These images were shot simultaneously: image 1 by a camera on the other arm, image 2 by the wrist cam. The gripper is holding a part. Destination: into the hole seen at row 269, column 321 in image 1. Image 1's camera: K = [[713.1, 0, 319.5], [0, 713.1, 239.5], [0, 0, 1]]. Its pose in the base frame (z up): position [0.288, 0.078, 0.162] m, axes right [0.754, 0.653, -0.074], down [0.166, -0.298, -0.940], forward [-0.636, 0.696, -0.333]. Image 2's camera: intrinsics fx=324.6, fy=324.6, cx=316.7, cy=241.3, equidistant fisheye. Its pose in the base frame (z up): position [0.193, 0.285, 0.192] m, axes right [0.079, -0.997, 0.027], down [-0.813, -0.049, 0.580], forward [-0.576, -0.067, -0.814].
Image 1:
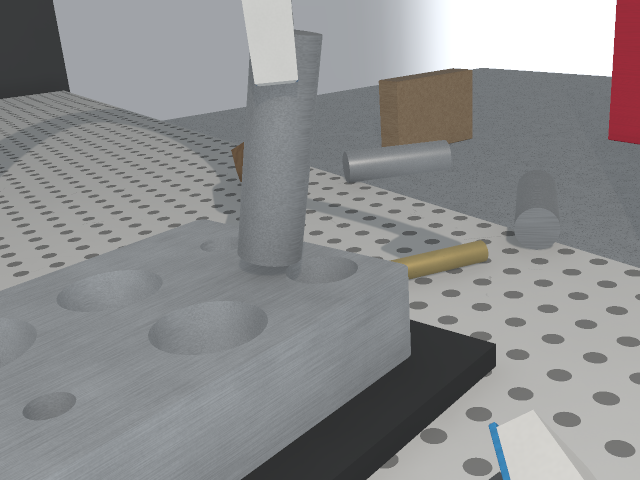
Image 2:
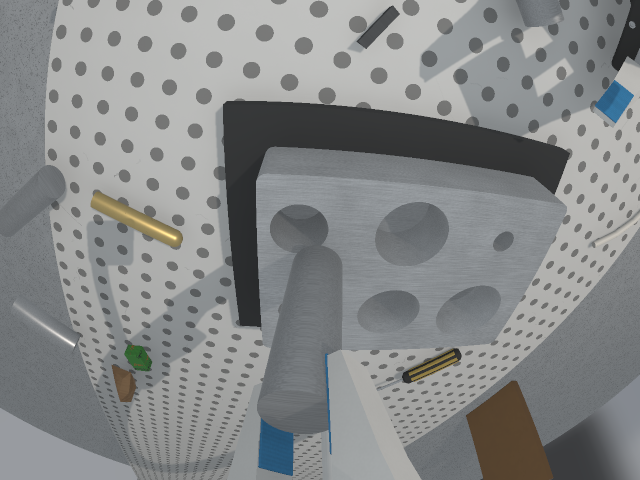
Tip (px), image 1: (269, 254)
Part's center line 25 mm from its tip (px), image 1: (274, 197)
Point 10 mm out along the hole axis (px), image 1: (319, 246)
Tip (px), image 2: (317, 267)
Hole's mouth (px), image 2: (299, 230)
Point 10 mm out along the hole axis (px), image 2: (298, 241)
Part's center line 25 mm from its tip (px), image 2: (313, 294)
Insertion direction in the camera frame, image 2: [-0.03, -0.58, 0.81]
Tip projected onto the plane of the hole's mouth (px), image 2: (317, 259)
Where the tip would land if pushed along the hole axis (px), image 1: (271, 269)

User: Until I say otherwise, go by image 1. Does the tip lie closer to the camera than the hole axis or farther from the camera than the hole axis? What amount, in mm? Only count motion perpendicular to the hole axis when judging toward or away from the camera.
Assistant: 5.6 mm farther

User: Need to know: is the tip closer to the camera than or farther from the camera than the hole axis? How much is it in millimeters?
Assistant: 5.6 mm farther

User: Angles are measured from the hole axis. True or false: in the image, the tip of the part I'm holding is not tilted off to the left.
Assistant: False

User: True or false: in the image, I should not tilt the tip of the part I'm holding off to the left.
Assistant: True

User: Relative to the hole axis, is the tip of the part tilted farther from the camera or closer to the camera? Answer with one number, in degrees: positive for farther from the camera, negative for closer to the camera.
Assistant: 1

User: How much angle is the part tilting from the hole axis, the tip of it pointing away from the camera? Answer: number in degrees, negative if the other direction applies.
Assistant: 1

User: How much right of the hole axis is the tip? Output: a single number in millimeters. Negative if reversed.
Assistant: -21.2

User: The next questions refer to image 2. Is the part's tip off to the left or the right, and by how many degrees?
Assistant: The right, 5°

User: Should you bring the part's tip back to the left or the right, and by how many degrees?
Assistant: The left, 5°
